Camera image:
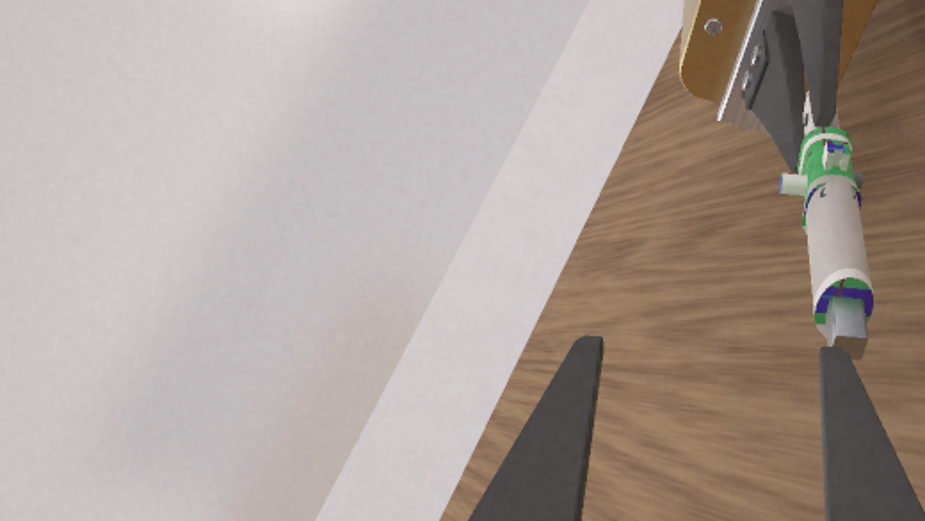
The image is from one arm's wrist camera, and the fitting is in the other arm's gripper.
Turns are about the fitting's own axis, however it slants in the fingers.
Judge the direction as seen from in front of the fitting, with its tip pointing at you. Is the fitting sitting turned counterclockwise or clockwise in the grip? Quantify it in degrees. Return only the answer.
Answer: 12 degrees counterclockwise
